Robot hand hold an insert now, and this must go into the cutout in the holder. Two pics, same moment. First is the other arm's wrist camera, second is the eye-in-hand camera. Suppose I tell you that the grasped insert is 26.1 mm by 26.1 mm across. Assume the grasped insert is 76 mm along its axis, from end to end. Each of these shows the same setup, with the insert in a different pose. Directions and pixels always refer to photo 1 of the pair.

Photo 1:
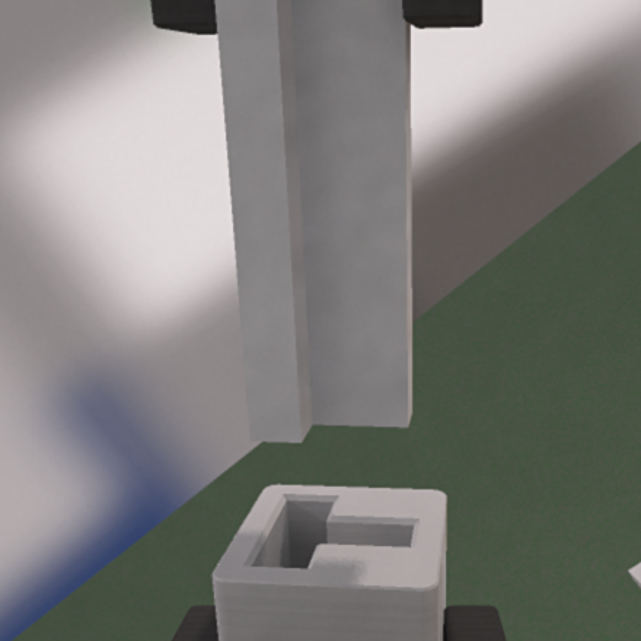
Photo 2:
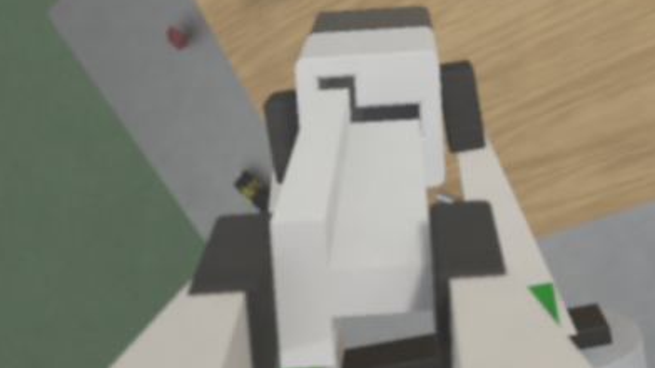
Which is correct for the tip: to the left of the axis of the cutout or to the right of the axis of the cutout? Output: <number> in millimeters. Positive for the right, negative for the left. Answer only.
1

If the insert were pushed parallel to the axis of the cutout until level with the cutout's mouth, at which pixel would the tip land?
[343, 521]

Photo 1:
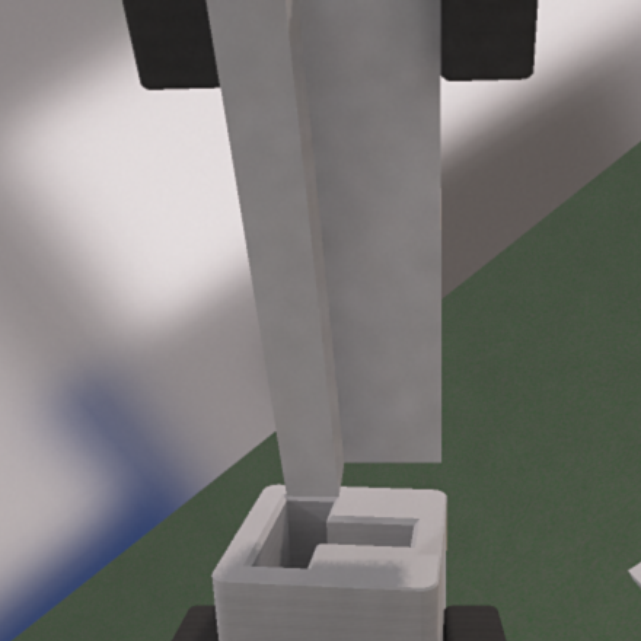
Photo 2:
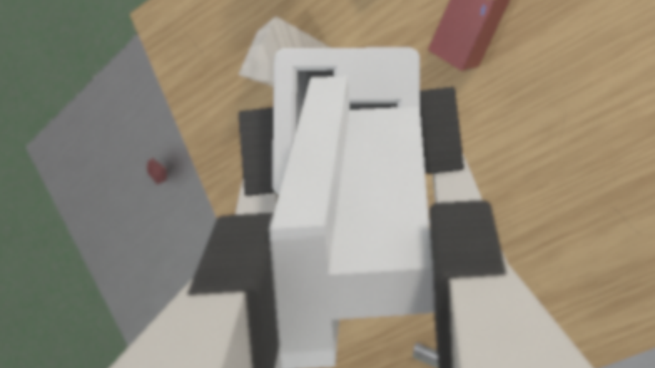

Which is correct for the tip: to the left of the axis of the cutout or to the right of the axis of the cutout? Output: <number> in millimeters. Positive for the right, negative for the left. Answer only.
6

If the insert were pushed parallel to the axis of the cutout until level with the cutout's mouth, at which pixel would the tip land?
[371, 530]

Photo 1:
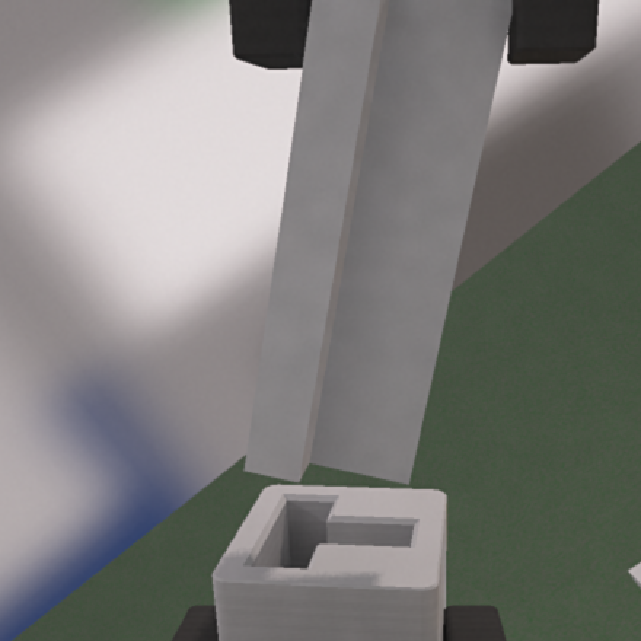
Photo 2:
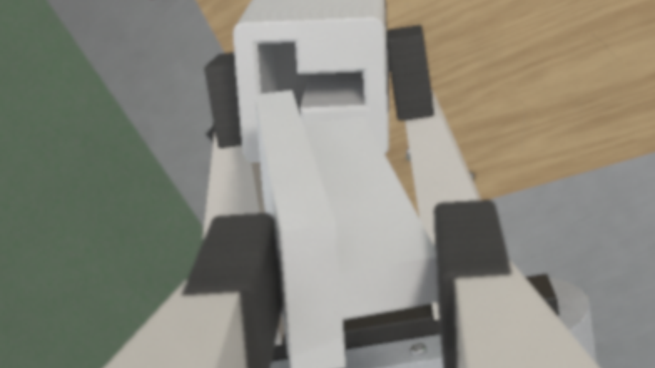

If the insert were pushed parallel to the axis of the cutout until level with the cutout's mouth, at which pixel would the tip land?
[340, 546]
